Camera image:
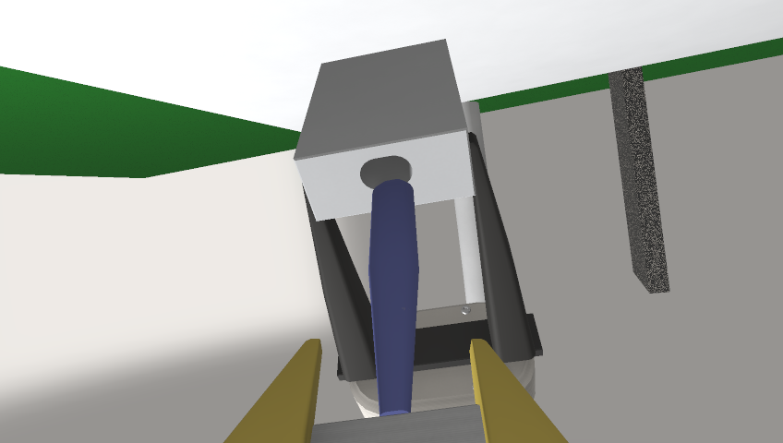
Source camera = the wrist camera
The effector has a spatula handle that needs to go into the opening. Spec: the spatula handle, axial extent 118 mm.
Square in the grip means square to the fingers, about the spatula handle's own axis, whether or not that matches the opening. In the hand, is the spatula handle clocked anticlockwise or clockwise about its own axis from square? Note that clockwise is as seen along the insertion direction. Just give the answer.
anticlockwise
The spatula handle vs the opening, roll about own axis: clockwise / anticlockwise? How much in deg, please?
0°
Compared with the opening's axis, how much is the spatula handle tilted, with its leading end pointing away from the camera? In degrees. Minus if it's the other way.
3
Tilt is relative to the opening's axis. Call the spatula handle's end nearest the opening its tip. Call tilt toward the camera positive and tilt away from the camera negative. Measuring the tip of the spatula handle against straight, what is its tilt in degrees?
-3°
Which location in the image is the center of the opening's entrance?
(386, 173)
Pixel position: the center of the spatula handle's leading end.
(392, 186)
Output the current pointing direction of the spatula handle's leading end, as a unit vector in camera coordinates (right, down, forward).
[-0.01, -0.58, 0.81]
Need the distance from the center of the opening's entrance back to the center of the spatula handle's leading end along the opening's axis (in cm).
0.72 cm
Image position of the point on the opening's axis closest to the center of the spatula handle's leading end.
(385, 186)
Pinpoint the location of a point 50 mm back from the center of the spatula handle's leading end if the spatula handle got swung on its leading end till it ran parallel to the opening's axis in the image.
(392, 310)
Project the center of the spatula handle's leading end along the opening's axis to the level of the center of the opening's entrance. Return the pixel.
(392, 173)
